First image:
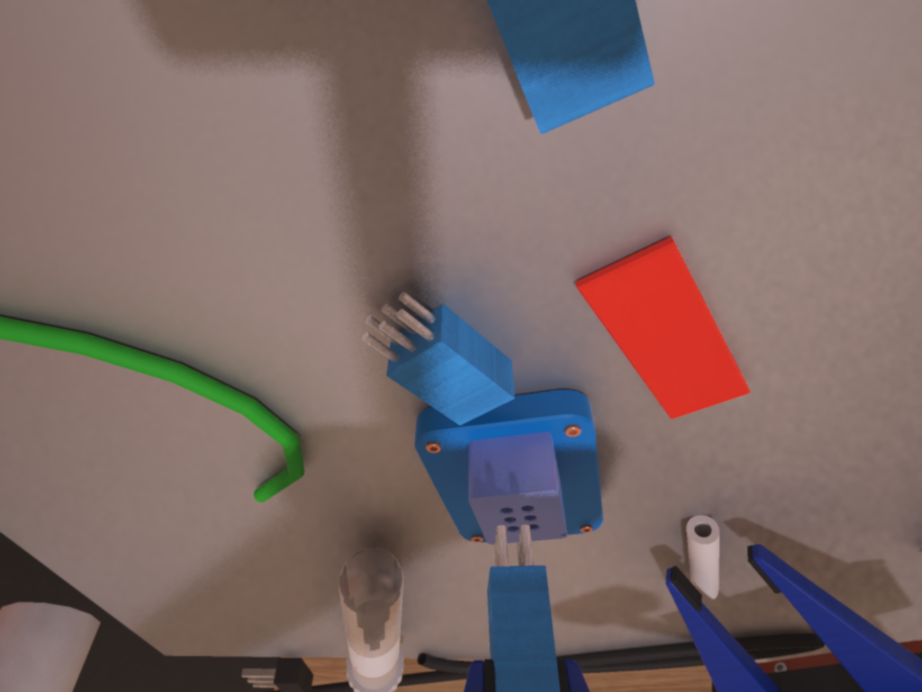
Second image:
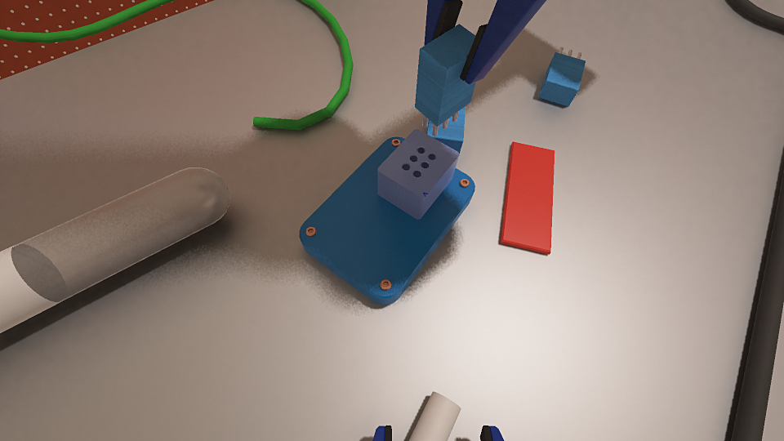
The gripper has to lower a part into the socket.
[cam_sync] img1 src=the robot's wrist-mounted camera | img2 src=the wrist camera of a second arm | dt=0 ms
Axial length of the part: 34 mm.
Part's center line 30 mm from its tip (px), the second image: [451, 55]

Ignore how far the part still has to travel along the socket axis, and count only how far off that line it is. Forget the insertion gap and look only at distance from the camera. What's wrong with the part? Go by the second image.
Too far from the camera.

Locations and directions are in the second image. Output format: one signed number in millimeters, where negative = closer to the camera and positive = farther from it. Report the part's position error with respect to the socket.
11.9
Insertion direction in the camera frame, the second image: [-0.05, 0.49, 0.87]
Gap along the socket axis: 9.6 mm
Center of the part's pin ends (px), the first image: [511, 535]
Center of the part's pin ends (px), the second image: [439, 122]

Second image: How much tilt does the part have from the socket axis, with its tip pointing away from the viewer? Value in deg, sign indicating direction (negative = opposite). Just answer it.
4
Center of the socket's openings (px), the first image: [520, 519]

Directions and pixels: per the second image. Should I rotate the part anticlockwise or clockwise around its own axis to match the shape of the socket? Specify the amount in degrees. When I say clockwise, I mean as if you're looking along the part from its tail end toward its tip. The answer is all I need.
Anticlockwise, 13°

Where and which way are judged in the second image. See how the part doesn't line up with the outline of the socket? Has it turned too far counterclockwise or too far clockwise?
clockwise
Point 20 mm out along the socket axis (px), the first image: [526, 603]
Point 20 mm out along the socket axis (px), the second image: [425, 123]

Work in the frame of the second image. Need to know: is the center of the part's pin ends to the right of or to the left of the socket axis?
Right

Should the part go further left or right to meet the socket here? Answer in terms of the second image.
left
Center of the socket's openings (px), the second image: [419, 161]
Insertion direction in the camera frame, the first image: [0.01, -0.73, 0.68]
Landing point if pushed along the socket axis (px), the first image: [509, 495]
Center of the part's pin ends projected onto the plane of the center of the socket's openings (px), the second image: [435, 140]
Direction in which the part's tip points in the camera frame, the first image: [-0.02, -0.78, 0.62]

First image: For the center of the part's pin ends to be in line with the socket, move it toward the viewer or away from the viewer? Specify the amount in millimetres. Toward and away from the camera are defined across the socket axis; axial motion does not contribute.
Away, 12.6 mm

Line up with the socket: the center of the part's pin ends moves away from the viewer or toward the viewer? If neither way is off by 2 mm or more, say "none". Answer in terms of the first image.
Away
